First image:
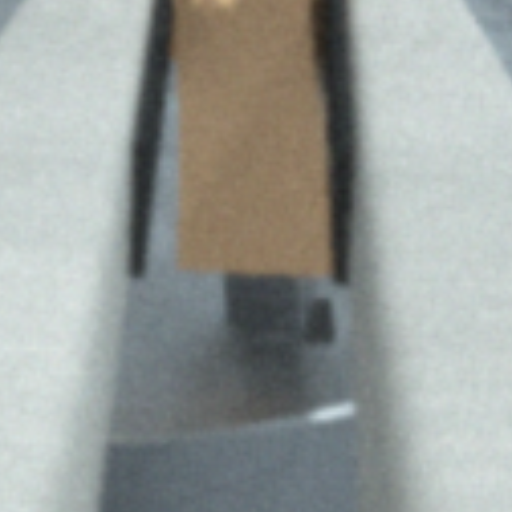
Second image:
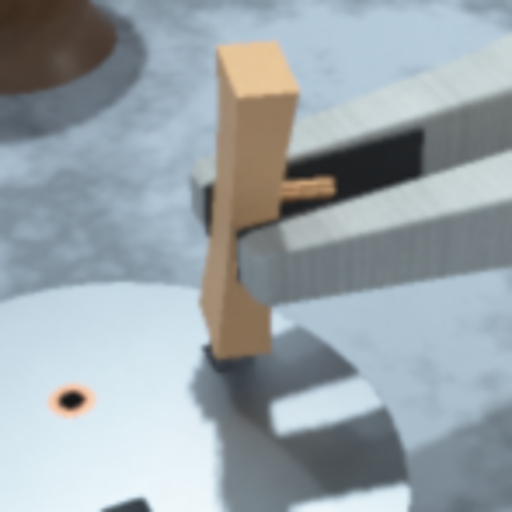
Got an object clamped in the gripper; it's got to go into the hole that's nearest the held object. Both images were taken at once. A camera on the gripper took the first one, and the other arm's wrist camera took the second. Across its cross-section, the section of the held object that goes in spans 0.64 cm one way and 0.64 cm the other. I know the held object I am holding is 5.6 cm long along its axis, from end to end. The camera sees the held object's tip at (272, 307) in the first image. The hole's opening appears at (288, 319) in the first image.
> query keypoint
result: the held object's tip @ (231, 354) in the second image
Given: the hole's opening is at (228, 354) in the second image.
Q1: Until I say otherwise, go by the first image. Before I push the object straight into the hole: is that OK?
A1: No. Tilt the object's tail end 6 deg to the right and 3 deg away from the viewer, pivoting on its lower end. Turn it 10 deg anticlockwise, as seen from its tail end. Move the object 0.13 cm to the right. Then push it straight in.
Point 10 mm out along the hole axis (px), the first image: (294, 207)
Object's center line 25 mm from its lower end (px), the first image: (253, 27)
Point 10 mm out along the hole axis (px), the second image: (226, 306)
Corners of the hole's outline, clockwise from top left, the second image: (199, 346), (239, 334), (258, 361), (216, 374)
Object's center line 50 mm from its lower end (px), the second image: (254, 104)
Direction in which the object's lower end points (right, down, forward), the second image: [-0.02, 0.82, 0.58]
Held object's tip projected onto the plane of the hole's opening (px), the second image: (232, 358)
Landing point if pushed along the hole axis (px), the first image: (271, 319)
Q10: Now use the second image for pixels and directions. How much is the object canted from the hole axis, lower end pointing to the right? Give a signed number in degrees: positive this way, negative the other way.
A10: -5
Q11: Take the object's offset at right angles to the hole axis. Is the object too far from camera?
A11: No
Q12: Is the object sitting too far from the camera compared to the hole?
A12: No
